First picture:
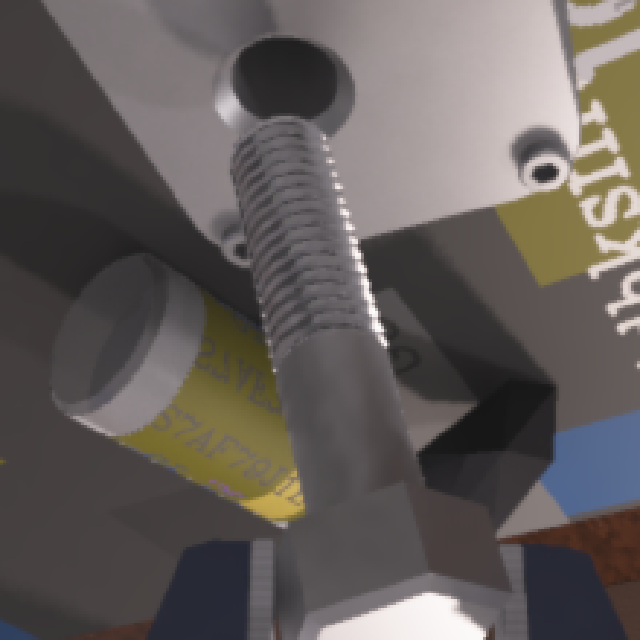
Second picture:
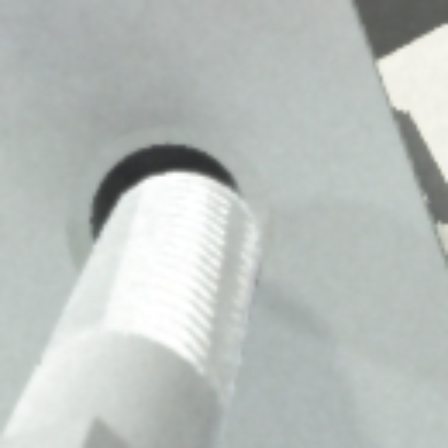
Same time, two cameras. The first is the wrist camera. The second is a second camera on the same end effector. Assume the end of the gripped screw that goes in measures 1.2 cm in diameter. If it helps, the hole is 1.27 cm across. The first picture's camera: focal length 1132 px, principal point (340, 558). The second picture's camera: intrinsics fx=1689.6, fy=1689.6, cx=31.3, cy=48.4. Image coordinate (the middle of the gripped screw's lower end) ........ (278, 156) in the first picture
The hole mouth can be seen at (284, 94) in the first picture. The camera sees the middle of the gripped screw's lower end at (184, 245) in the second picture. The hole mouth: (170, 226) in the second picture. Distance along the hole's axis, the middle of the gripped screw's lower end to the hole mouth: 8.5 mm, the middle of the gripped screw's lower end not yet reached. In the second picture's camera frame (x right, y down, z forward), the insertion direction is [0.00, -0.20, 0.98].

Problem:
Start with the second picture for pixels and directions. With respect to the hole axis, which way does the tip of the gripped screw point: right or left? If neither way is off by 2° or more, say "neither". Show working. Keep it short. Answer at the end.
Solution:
Tip at (184, 245)
30 mm back along its center line: (123, 419)
If it were straight, that would be at (231, 409)
The difference has a component of 107.0 px left
At about 17.31 px/mm, that's 107.0 / 17.31 = 6.2 mm
Its tail end leans asin(6.2 / 30) = 12° that way, so its tip points right
So: Right
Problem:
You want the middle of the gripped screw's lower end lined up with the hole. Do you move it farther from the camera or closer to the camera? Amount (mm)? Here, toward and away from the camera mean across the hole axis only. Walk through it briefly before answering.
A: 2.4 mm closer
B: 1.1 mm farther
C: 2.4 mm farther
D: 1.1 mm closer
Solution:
The second picture: tip at (184, 245), hole at (170, 226)
The first picture: tip at (278, 156), hole at (284, 94)
Let g be the gap along the axis, d the offset away from the second picture's camera, and s the offset to the right in the second picture
s ≈ 0.7 mm
In the second picture it looks 1.6 mm out along the axis: 0.31 g + 0.95 d - 0.01 s = 1.6
In the first picture it looks 6.6 mm out along the axis: 0.66 g - 0.71 d + 0.24 s = 6.6
Solving: g = 8.6 mm, d = -1.1 mm
So: B
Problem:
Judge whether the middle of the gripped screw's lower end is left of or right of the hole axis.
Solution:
Right
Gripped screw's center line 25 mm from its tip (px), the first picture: (321, 324)
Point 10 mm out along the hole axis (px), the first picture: (281, 157)
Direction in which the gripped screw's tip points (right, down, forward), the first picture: [-0.20, -0.87, 0.46]
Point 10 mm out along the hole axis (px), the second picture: (181, 267)
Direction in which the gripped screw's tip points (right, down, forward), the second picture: [0.21, -0.23, 0.95]
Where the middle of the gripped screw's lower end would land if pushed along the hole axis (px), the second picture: (175, 211)
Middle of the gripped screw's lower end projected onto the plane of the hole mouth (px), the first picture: (280, 102)
